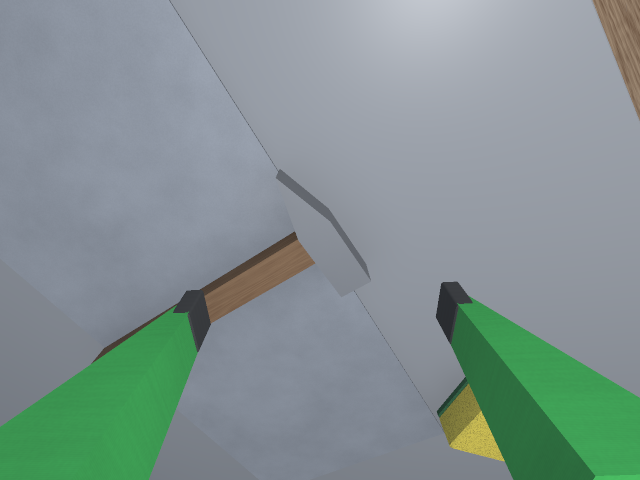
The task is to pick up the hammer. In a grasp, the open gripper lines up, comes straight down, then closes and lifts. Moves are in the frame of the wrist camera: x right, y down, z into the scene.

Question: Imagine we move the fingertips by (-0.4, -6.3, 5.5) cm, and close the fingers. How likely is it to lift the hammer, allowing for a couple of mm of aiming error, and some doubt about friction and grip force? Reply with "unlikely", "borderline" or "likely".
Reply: borderline

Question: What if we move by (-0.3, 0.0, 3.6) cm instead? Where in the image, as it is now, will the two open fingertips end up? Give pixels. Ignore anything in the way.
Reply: (225, 293) and (407, 287)

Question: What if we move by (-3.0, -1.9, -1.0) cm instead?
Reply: (123, 263) and (372, 255)

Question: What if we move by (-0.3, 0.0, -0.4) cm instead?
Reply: (196, 309) and (433, 302)

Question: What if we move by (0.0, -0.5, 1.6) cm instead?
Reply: (219, 289) and (425, 283)
